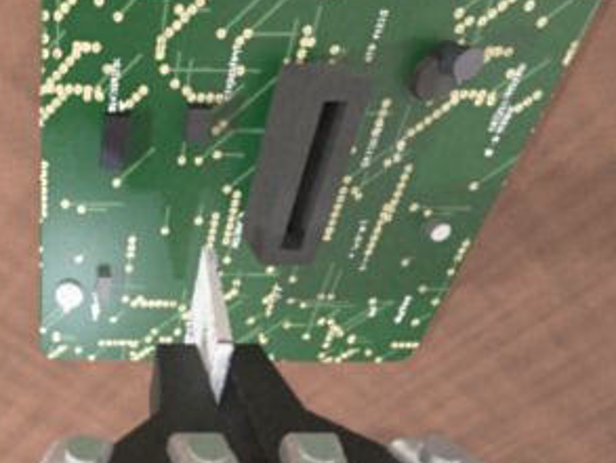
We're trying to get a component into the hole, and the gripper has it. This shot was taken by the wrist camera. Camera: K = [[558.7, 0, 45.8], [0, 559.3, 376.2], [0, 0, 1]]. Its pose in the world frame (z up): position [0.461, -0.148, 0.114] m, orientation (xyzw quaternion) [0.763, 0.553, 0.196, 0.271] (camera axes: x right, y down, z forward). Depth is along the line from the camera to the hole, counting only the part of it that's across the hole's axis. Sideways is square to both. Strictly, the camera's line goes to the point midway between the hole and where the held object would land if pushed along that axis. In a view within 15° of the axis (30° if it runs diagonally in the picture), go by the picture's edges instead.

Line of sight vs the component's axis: 31°
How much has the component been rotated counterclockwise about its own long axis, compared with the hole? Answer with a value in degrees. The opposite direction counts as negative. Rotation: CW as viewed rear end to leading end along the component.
1
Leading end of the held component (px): [198, 302]
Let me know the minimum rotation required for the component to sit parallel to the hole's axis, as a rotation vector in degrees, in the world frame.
[-8, 3, 0]
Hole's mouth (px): [311, 181]
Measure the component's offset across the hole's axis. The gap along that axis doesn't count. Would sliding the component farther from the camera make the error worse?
Yes
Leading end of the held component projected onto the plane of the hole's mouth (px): [196, 299]
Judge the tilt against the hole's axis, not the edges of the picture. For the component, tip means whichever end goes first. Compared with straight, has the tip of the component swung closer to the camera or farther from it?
farther
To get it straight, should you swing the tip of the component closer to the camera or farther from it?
closer
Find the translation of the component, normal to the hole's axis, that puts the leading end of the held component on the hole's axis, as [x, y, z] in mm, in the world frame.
[-17.7, 22.7, 0.0]
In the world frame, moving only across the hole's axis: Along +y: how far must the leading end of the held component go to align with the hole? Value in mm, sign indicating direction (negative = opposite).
22.7
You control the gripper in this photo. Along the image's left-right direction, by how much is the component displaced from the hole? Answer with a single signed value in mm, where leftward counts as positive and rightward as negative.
+27.5 mm
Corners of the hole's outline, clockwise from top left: [323, 101], [348, 101], [300, 250], [279, 249]
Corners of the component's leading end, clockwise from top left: [203, 246], [214, 247], [193, 351], [183, 350]
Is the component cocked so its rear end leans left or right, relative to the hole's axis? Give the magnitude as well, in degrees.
Left, 7°
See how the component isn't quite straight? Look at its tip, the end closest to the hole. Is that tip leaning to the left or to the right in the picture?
Right
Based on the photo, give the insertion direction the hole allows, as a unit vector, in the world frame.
[0.00, 0.00, -1.00]
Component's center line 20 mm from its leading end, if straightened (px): [222, 363]
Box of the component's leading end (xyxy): [183, 246, 214, 351]
